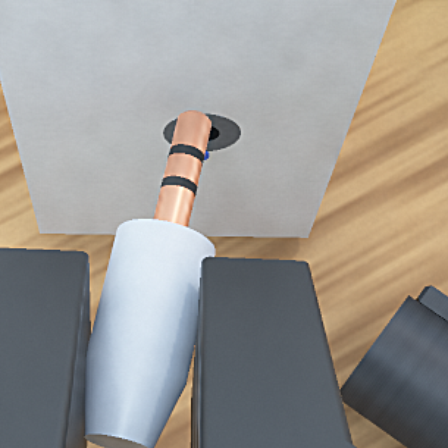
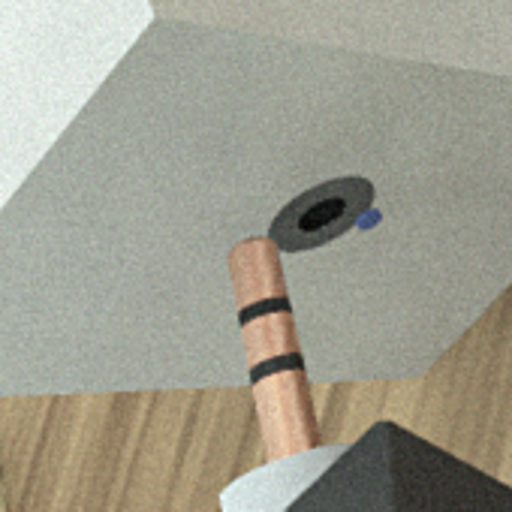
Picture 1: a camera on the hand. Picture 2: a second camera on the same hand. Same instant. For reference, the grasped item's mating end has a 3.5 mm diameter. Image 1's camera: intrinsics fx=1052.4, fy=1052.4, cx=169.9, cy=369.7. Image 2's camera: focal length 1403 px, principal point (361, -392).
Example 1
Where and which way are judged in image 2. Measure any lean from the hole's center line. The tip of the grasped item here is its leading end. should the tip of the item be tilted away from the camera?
yes
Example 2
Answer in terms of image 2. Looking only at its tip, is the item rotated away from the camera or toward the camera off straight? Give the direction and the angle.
Toward the camera, 7°
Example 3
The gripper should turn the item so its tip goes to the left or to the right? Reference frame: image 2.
So the tip goes to the left.
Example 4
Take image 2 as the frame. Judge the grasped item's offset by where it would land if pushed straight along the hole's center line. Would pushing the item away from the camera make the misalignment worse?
No
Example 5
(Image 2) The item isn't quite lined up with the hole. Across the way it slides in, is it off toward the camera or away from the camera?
toward
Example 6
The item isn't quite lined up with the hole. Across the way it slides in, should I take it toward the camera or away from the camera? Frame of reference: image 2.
away
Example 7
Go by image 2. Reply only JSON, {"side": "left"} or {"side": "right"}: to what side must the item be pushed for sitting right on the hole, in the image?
{"side": "right"}
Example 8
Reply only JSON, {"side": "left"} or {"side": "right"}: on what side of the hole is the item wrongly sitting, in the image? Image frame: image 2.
{"side": "left"}
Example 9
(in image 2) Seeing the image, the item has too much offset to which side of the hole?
The left
